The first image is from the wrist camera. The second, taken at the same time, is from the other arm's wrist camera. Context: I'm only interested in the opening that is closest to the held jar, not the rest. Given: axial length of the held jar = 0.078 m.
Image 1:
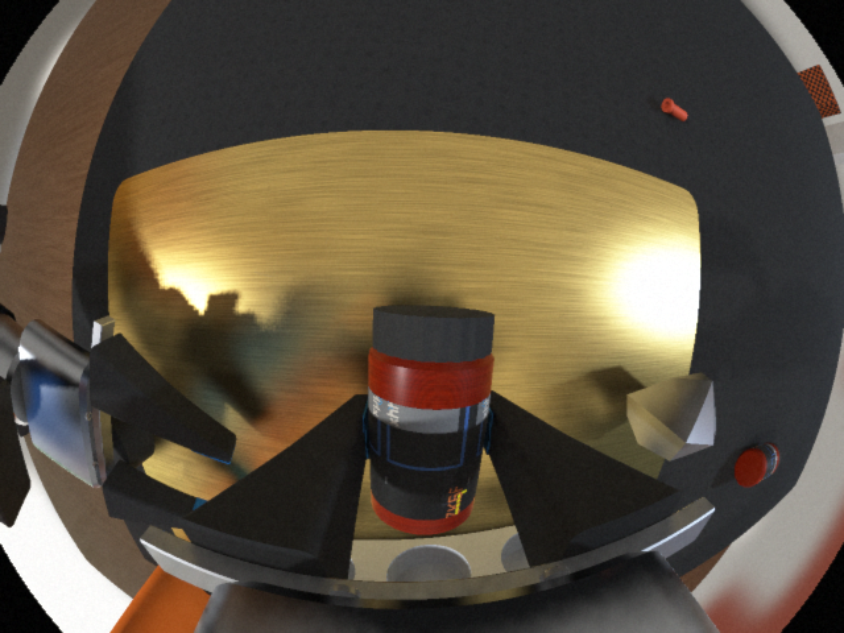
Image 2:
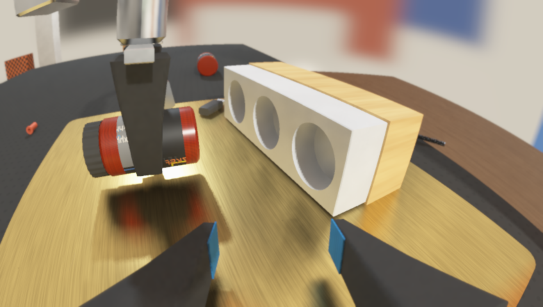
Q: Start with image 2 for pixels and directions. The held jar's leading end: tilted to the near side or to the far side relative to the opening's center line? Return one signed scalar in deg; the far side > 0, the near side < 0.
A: -6

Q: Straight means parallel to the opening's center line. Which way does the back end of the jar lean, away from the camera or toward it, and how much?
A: Away from the camera, 6 degrees.

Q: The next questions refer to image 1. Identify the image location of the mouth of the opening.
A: (428, 573)

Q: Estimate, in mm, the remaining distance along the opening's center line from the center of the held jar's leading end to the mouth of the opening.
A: 57 mm

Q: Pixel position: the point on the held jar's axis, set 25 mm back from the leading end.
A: (425, 453)

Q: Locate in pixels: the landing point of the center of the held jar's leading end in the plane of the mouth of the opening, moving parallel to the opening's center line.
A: (430, 574)

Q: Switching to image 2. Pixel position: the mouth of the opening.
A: (265, 122)

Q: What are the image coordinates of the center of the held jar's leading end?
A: (195, 134)

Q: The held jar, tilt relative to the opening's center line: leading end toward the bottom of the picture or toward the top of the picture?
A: Down

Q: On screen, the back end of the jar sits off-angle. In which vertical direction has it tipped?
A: Up

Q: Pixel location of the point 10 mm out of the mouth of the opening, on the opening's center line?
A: (254, 124)

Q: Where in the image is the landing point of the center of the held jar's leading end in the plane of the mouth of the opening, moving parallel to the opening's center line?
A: (264, 122)

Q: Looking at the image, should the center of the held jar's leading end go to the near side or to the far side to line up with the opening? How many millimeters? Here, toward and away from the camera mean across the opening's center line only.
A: 0 mm

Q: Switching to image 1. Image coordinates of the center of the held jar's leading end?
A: (422, 502)
